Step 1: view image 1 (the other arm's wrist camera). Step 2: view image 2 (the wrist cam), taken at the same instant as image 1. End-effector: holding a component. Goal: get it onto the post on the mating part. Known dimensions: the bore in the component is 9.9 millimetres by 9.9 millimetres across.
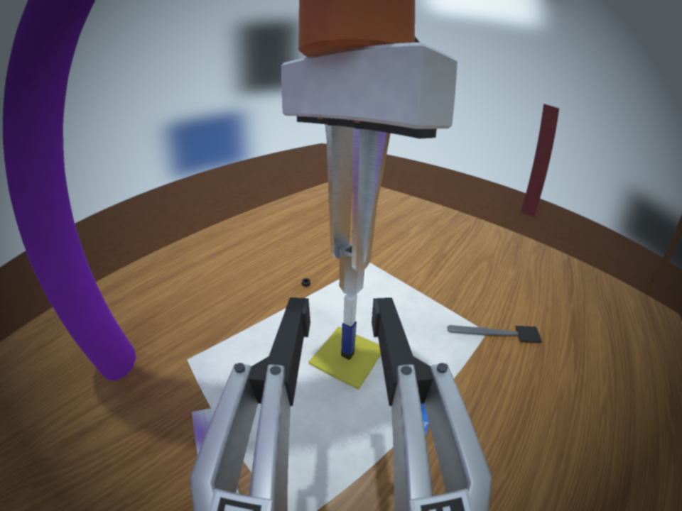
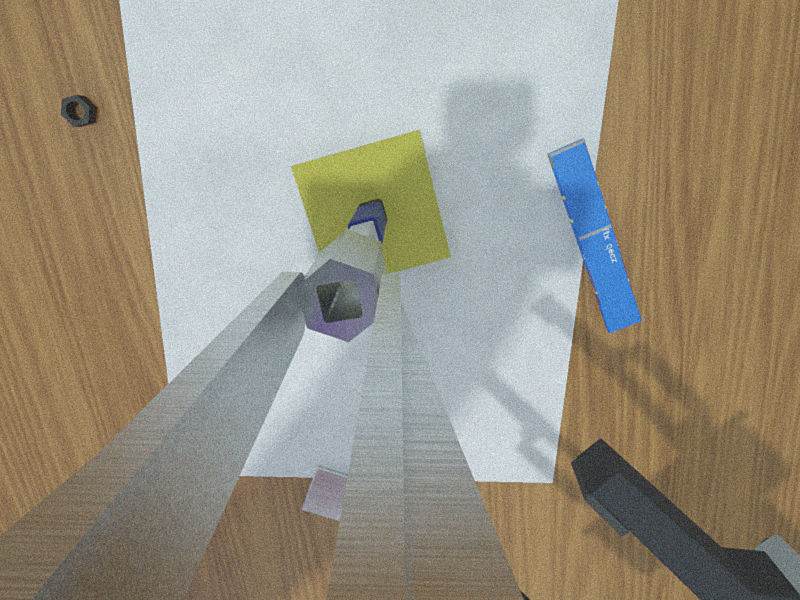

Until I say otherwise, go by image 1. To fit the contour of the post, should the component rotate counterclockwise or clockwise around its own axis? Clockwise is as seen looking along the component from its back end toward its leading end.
Counterclockwise

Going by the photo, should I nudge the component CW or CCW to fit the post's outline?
Nudge it 5° CCW.

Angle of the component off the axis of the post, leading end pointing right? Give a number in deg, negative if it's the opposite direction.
0

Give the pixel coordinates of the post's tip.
[350, 294]

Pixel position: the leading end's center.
[351, 287]

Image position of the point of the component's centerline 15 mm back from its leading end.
[351, 274]

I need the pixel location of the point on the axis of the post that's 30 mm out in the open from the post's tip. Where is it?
[352, 268]

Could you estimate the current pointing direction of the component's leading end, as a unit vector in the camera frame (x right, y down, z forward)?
[-0.02, 0.84, 0.55]

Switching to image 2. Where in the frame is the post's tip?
[356, 256]

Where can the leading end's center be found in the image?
[354, 262]

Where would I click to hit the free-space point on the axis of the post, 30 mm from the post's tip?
[347, 280]

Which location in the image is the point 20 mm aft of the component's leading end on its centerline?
[348, 279]

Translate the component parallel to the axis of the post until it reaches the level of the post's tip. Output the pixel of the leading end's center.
[356, 256]

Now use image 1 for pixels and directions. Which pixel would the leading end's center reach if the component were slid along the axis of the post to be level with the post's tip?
[350, 294]
